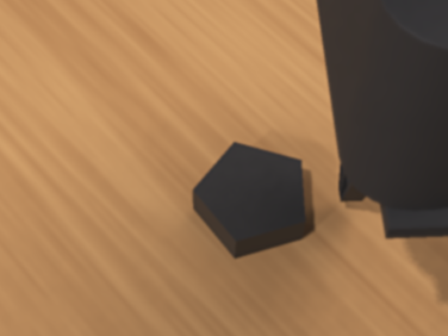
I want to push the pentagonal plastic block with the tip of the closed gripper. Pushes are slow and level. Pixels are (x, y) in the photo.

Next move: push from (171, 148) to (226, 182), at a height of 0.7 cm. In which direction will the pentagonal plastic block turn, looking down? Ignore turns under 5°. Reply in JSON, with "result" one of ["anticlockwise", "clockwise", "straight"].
{"result": "straight"}
